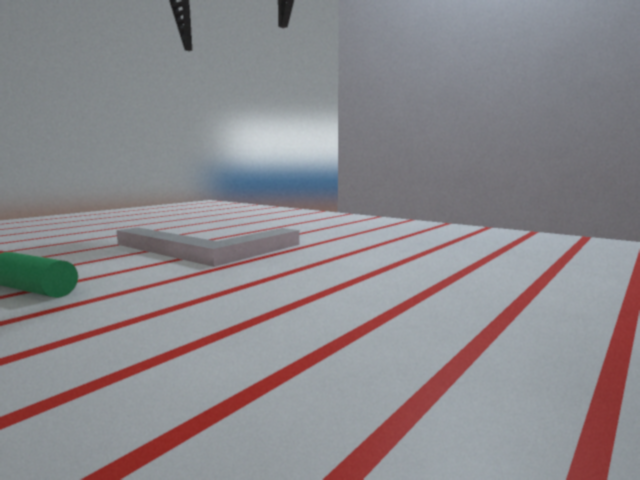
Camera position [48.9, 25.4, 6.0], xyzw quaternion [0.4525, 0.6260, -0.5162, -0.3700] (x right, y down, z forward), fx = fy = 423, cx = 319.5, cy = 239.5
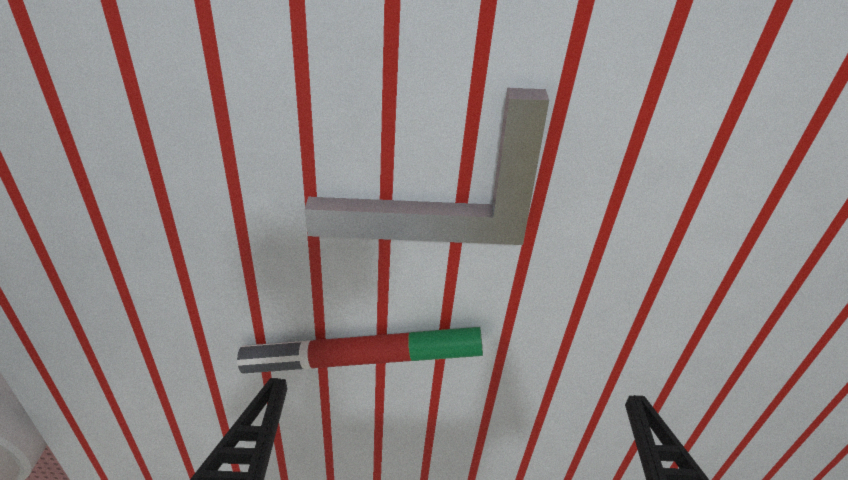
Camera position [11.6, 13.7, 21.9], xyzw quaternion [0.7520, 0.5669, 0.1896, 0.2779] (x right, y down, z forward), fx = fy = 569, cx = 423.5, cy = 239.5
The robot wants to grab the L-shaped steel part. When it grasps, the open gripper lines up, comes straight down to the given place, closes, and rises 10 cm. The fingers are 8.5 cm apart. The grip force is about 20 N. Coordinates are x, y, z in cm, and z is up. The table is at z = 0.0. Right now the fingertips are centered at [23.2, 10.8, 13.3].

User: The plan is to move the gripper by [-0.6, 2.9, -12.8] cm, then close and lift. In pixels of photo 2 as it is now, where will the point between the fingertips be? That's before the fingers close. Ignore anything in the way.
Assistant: [516, 109]

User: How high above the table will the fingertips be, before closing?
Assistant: 0.5 cm

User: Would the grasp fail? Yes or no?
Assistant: No

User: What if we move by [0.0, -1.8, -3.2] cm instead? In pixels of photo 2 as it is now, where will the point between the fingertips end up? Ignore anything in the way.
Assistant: [398, 309]

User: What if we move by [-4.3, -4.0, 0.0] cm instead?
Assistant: [229, 302]
